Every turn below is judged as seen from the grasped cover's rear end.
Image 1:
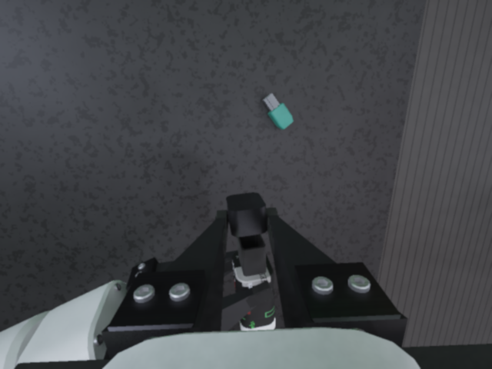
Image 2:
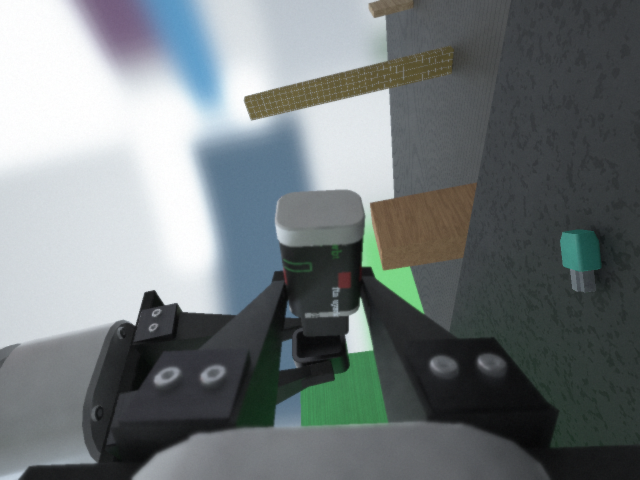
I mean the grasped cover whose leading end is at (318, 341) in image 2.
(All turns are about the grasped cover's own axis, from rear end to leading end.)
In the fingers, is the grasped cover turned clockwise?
no

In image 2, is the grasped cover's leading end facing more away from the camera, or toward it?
toward
